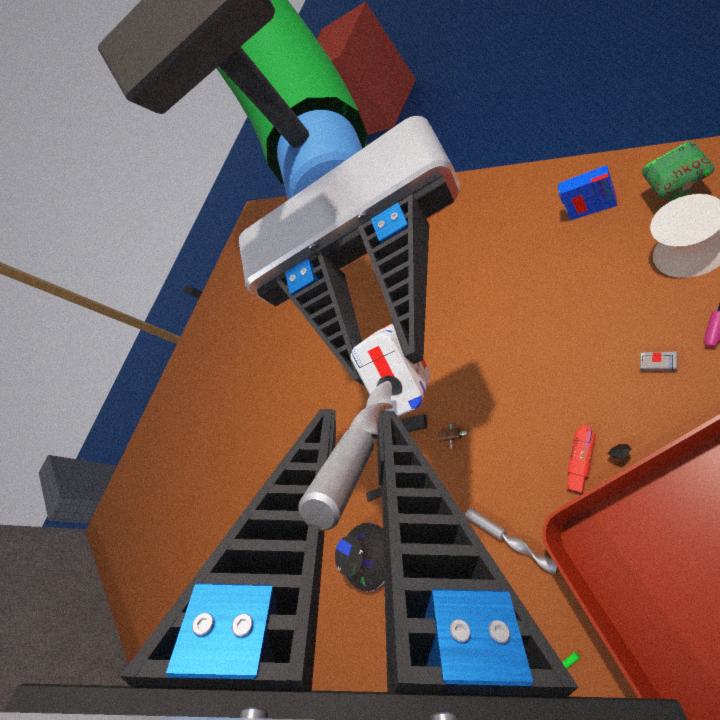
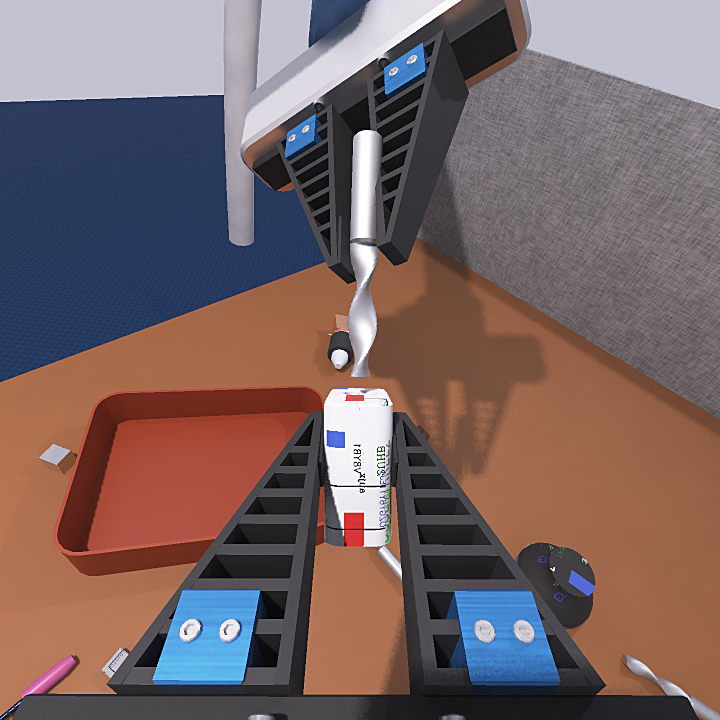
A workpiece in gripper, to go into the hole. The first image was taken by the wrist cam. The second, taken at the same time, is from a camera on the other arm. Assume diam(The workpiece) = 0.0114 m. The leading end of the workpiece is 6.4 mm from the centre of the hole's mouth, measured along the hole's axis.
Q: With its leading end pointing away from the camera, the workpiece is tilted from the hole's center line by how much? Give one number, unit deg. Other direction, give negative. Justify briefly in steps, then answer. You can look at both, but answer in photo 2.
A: Leading end at [360, 376]
50 mm back along its center line: [364, 245]
If it were straight, that would be at [361, 244]
The difference has a component of 1.3 px further from the camera
At about 0.61 px/mm, that's 1.3 / 0.61 = 2.1 mm
Its rear end leans asin(2.1 / 50) = 2° that way, so its leading end points nearer to the camera
=> -2

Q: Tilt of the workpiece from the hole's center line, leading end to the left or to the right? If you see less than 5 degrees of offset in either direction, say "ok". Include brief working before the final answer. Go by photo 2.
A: Leading end at [360, 376]
50 mm back along its center line: [364, 245]
If it were straight, that would be at [361, 244]
The difference has a component of 3.3 px to the right
At about 2.63 px/mm, that's 3.3 / 2.63 = 1.3 mm
Its rear end leans asin(1.3 / 50) = 1° that way, so its leading end points to the left
=> ok
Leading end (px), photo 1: [386, 392]
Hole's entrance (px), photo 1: [389, 388]
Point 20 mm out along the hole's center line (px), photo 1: [380, 401]
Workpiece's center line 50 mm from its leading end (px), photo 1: [359, 440]
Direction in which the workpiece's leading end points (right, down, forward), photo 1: [0.26, -0.27, 0.93]
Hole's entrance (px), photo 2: [360, 392]
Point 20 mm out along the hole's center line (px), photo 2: [360, 340]
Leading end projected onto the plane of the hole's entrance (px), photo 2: [360, 392]
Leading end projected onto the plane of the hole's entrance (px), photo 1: [389, 388]

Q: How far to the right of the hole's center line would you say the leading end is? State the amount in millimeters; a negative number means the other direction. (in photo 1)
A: -0.2
